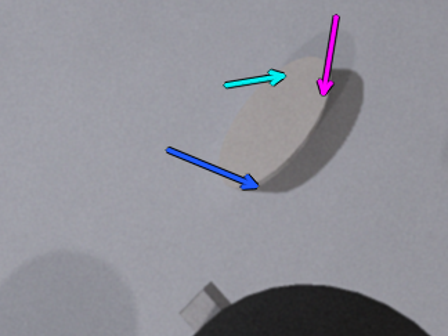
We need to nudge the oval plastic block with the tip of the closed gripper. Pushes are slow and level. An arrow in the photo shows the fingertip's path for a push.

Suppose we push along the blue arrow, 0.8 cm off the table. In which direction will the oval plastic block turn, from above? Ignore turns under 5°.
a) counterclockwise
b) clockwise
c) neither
a
